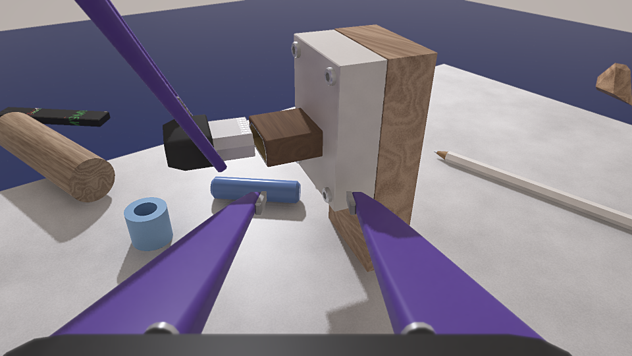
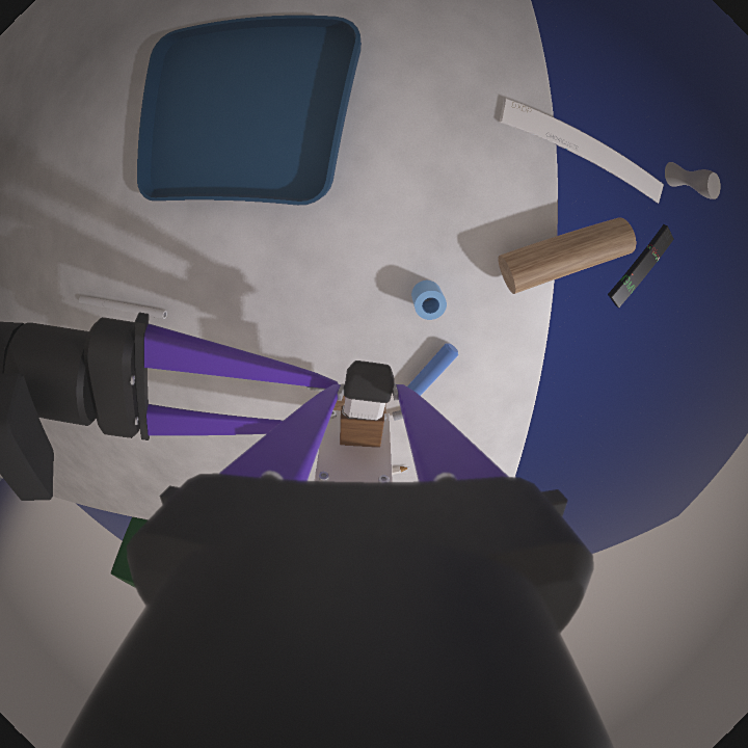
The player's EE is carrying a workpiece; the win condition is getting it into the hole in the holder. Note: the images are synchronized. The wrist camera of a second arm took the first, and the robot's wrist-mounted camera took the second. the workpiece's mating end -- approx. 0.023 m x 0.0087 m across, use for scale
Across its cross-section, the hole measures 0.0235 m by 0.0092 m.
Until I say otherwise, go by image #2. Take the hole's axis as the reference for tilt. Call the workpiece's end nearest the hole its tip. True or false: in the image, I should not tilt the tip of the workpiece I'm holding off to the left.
True
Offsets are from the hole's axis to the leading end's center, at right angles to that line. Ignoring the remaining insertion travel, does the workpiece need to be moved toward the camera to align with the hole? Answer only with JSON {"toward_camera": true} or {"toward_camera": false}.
{"toward_camera": false}
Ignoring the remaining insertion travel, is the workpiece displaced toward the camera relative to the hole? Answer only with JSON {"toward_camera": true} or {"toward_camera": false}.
{"toward_camera": true}
